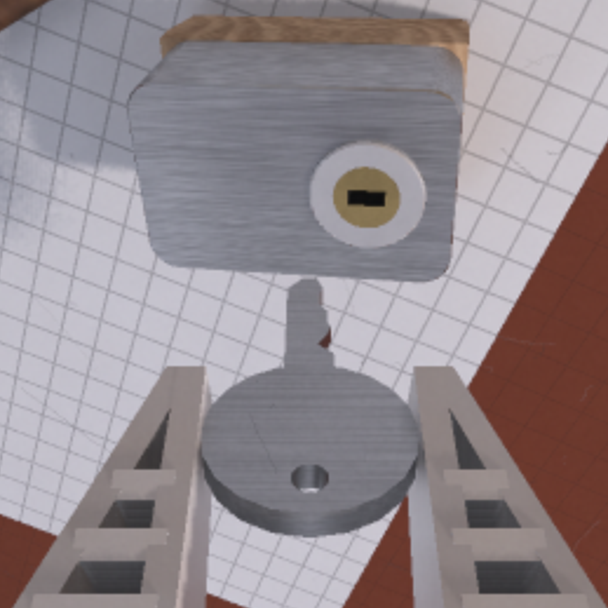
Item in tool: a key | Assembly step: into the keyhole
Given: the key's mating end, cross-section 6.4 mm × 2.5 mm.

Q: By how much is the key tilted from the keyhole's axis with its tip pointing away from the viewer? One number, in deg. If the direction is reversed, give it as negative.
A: 4

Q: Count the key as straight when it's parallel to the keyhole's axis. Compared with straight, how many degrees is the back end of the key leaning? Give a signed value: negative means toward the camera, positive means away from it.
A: -4°

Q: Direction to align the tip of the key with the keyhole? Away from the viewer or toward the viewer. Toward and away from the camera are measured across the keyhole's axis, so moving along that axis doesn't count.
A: Away

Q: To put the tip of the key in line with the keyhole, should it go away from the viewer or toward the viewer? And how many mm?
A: Away, 2.6 mm

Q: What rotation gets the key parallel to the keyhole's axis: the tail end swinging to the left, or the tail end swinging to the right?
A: Left
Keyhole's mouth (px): [366, 198]
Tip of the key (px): [309, 285]
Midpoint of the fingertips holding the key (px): [309, 396]
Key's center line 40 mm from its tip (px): [309, 485]
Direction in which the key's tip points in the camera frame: [0.00, -0.57, 0.82]
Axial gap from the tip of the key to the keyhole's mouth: 34.9 mm
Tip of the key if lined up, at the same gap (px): [341, 308]
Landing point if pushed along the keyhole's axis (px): [341, 178]
